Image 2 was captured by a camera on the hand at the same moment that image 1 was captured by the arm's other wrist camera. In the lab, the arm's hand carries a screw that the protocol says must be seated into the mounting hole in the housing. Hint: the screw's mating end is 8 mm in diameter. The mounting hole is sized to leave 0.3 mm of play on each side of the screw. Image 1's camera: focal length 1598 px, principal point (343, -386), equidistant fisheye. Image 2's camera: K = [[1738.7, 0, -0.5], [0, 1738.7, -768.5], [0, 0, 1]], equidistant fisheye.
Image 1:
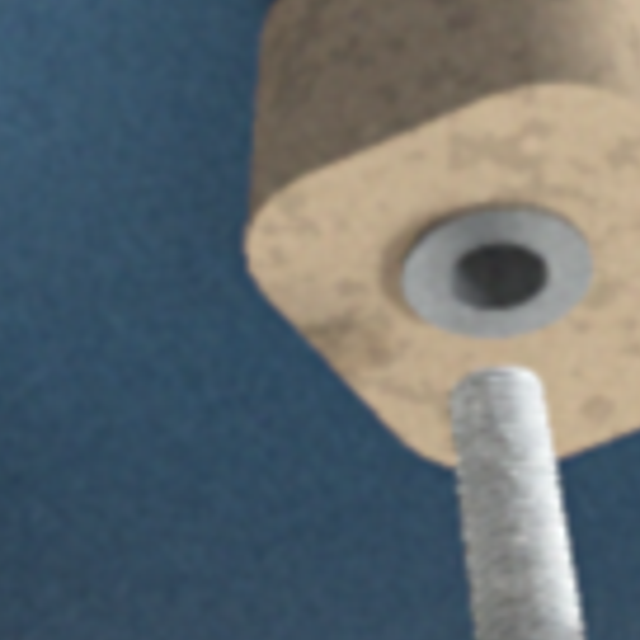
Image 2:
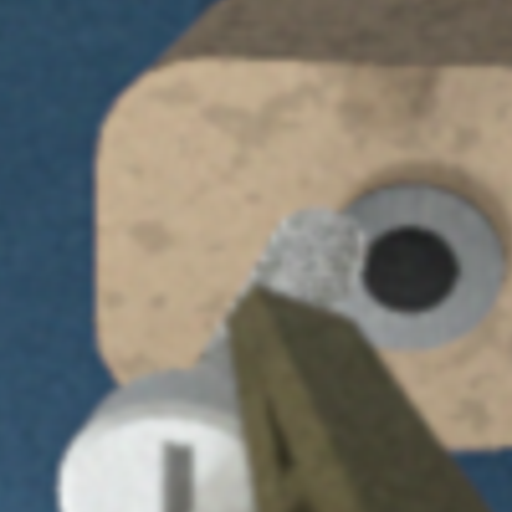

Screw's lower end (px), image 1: (494, 393)
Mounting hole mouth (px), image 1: (498, 277)
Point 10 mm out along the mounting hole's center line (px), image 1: (507, 367)
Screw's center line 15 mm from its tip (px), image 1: (515, 535)
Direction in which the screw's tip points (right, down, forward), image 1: [-0.04, -0.39, 0.92]
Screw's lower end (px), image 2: (318, 247)
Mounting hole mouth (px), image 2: (409, 270)
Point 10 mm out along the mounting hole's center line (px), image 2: (393, 316)
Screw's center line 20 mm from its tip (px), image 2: (263, 354)
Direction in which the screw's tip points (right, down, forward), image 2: [0.36, 0.15, 0.92]
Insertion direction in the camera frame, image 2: [0.34, 0.18, 0.92]
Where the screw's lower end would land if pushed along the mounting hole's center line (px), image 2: (331, 221)
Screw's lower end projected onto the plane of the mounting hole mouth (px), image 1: (489, 339)

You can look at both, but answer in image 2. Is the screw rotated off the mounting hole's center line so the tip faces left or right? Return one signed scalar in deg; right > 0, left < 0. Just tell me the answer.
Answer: 0

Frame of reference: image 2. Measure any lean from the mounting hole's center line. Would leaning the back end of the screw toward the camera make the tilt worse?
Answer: No

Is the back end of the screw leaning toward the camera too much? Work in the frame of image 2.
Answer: No

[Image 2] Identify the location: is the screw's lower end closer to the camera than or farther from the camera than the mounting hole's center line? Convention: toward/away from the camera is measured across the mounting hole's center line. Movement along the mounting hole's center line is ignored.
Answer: Closer

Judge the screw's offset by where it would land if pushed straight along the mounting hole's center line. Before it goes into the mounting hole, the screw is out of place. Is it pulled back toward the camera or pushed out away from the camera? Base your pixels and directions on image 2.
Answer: Pulled back

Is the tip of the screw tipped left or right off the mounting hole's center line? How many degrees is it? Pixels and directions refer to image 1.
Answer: 2° left
